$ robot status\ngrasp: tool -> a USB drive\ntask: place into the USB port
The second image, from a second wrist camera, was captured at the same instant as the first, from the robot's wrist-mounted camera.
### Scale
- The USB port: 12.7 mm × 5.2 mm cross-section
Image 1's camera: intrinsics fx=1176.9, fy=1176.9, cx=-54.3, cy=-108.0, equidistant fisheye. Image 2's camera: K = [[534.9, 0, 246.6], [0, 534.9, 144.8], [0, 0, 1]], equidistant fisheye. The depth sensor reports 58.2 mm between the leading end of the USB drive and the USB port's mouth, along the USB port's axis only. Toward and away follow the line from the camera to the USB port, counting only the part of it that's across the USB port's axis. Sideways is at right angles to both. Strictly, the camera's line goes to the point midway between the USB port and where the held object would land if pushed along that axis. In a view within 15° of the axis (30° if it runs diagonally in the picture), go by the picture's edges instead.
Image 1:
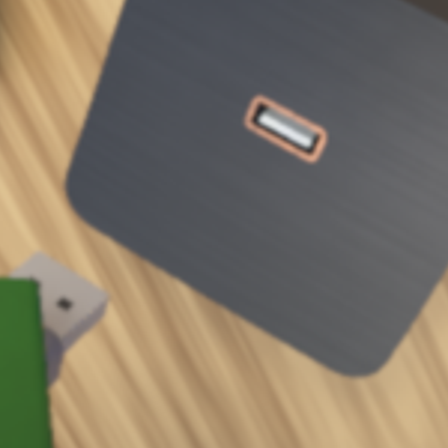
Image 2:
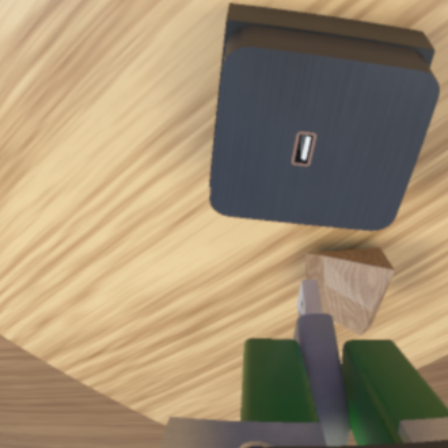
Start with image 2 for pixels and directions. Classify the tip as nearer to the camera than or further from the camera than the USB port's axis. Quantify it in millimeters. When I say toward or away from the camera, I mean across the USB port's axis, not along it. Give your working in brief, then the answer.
Image 2: tip at (306, 292), USB port at (303, 149)
Image 1: tip at (72, 282), USB port at (285, 128)
Let g be the gap along the axis, d the offset away from image 2's camera, and s the offset to the right in image 2
s ≈ -2.5 mm
In image 2 it looks 39.4 mm out along the axis: 0.57 g + 0.82 d + 0.01 s = 39.4
In image 1 it looks -7.8 mm across the axis (right is positive): -0.88 d + 0.47 s = -7.8
Solving: g = 58.3 mm, d = 7.5 mm
Answer: further, 7.5 mm
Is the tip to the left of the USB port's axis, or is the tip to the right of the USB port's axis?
left
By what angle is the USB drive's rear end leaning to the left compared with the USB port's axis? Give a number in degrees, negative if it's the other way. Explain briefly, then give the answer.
Tip at (306, 292)
30 mm back along its center line: (320, 389)
If it were straight, that would be at (311, 385)
The difference has a component of 8.2 px to the right
At about 4.15 px/mm, that's 8.2 / 4.15 = 2.0 mm
Its rear end leans asin(2.0 / 30) = 4° that way, so its tip points to the left
Answer: -4
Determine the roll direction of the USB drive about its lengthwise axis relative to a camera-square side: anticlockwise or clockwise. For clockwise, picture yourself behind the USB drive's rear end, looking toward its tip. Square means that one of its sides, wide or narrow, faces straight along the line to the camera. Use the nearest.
clockwise
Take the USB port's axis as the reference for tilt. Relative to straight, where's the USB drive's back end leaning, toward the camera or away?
It's leaning away from the camera.
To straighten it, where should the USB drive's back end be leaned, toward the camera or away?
It should be leaned toward the camera.
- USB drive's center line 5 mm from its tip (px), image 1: (49, 302)
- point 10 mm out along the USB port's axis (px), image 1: (263, 155)
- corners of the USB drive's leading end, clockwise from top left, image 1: (38, 248), (111, 293), (105, 315), (34, 271)
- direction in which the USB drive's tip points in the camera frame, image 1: [0.66, -0.31, 0.69]
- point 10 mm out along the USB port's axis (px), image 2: (305, 166)
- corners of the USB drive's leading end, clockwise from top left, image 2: (300, 279), (317, 278), (312, 304), (296, 304)
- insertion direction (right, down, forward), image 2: [0.03, -0.56, 0.83]
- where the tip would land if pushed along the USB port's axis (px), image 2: (298, 166)
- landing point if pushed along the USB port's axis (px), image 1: (247, 104)
